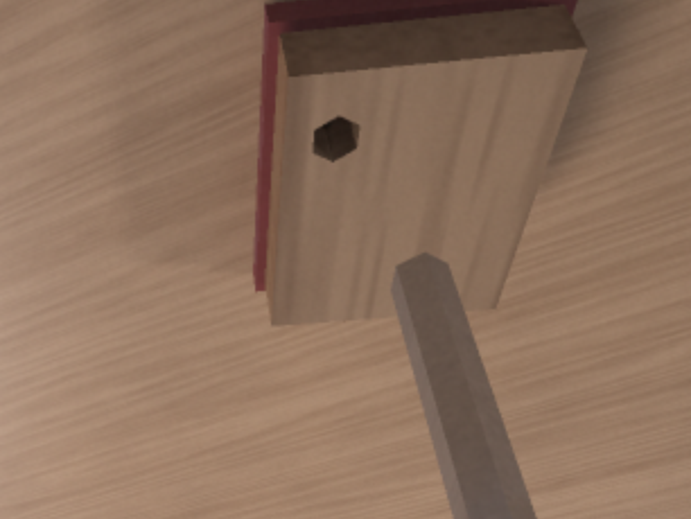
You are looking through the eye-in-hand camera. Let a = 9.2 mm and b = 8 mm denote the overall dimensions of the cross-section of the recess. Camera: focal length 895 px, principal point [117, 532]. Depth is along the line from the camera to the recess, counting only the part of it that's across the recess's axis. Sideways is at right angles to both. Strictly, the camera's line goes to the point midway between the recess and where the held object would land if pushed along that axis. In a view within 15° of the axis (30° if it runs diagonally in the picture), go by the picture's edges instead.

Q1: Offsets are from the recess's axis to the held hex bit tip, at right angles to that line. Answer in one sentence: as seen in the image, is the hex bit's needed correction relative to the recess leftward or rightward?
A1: Its needed correction is leftward.
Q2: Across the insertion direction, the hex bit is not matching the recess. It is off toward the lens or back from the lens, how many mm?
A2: Toward the lens, 4.3 mm.
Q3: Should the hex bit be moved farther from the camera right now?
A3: Yes
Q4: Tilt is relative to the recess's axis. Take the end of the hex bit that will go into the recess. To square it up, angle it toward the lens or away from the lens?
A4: Toward the lens
